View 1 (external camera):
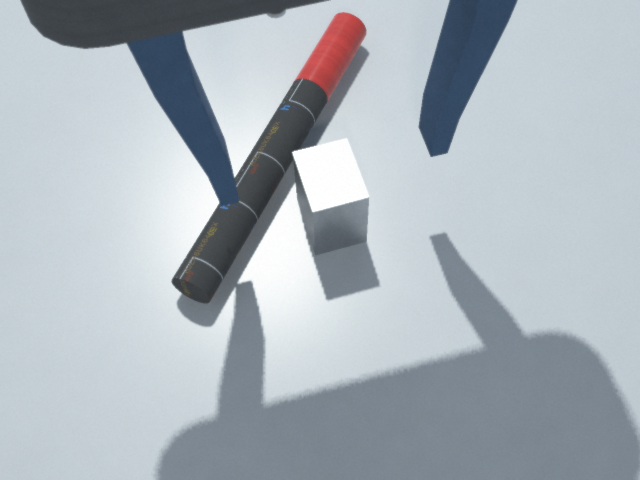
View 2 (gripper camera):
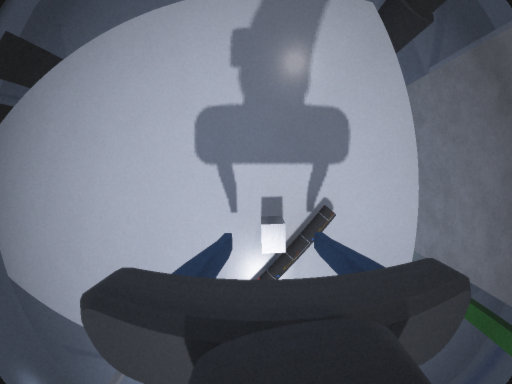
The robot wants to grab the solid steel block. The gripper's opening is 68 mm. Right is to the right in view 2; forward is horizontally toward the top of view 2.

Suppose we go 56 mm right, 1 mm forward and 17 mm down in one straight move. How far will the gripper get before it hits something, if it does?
About 25 mm
